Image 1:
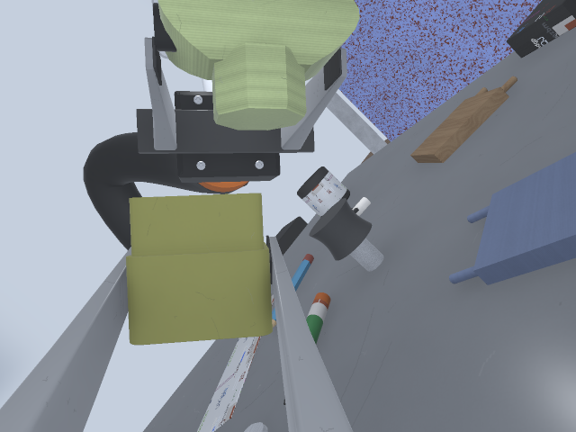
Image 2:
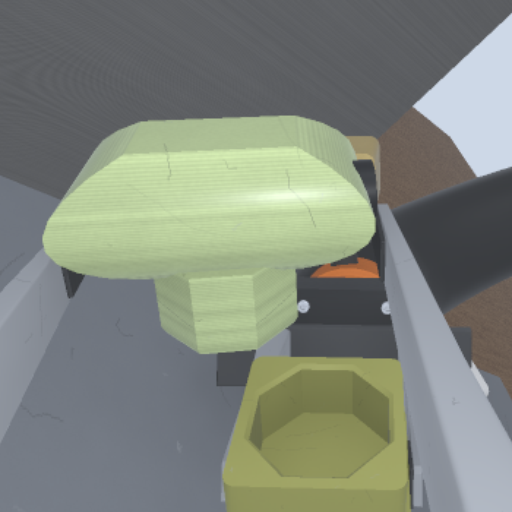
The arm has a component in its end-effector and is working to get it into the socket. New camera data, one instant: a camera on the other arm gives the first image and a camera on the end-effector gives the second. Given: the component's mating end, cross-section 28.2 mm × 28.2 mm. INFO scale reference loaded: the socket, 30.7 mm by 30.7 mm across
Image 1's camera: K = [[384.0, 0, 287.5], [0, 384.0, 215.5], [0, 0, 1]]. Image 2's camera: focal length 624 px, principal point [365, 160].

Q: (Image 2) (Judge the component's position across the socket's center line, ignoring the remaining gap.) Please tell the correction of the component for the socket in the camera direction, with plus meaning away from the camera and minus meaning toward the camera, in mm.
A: -9.3 mm

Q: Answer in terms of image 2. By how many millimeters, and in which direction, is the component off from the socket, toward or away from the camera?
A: 9.3 mm away from the camera

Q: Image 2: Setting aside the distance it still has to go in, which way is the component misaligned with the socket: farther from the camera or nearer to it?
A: Farther

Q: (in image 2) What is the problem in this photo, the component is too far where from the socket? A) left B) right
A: A

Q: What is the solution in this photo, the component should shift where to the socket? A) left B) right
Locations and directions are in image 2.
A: B
